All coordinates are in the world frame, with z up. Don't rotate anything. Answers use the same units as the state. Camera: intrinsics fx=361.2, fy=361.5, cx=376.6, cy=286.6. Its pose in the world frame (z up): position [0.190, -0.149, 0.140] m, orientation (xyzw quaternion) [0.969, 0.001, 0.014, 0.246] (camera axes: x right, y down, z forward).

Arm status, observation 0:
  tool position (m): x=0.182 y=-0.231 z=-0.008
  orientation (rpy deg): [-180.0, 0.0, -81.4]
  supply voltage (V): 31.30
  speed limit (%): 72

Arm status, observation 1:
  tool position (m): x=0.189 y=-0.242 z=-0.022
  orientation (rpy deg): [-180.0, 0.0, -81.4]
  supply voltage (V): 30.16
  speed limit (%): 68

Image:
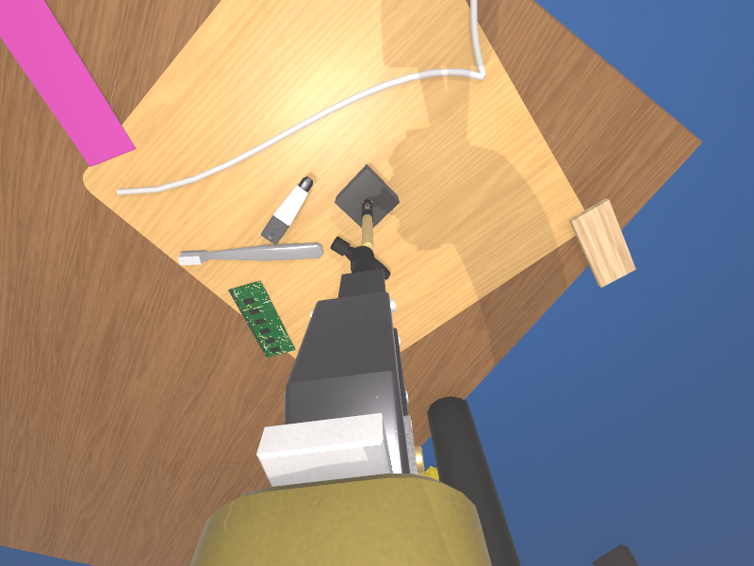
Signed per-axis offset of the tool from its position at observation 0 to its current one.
x=0.007 y=-0.011 z=-0.014
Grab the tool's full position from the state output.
x=0.189 y=-0.242 z=-0.022
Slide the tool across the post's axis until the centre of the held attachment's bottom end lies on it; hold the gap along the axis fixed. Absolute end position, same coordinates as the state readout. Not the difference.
x=0.192 y=-0.241 z=-0.022
